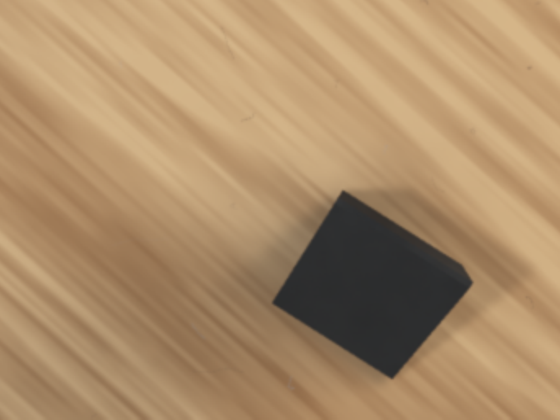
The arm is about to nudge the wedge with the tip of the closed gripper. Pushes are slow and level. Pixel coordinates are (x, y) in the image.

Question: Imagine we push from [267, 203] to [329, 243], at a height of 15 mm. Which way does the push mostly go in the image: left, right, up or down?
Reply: right

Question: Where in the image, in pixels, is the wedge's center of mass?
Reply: [377, 273]

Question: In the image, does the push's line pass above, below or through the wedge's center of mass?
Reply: Through it

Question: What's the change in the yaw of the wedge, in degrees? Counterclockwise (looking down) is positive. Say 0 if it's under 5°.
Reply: 0
